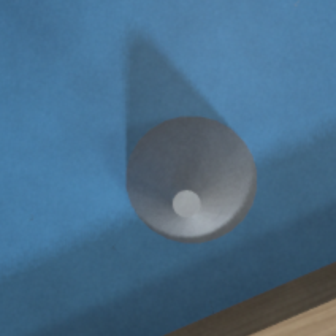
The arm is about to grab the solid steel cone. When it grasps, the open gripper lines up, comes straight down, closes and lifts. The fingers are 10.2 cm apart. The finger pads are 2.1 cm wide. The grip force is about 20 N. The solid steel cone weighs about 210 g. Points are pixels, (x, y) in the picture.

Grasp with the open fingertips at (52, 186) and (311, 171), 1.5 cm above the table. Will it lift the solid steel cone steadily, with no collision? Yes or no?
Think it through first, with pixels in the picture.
Way in: clear.
The fingers overlap it by 1.3 cm from their tips.
They meet a corner or a slope.
That's too steep for friction to hold.
Answer: No
